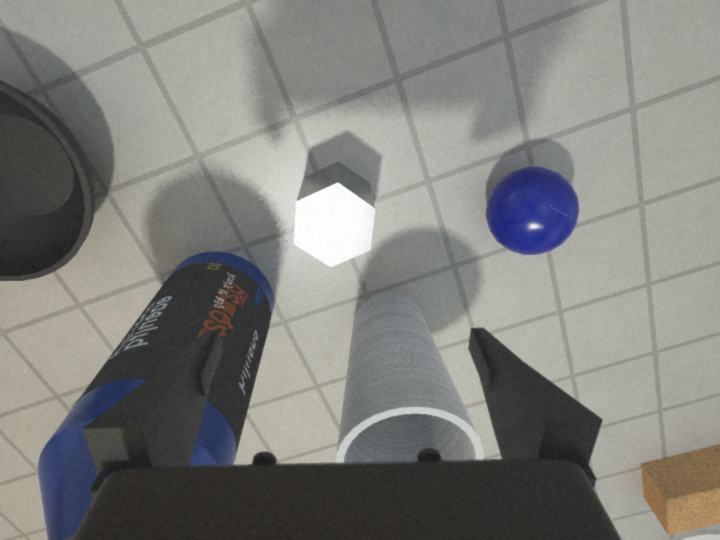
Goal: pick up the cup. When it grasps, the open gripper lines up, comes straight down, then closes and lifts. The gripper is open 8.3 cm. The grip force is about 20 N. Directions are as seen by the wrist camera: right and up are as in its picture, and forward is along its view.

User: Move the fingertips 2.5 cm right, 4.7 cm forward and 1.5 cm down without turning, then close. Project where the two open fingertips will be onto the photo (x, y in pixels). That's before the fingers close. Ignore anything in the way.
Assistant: [311, 359] and [501, 356]

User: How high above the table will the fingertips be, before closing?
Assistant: 8.6 cm

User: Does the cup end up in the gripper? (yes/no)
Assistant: no

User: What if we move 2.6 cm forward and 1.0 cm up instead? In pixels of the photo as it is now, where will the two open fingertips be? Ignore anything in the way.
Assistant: [241, 305] and [453, 303]

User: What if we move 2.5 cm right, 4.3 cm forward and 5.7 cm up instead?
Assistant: [311, 191] and [504, 190]
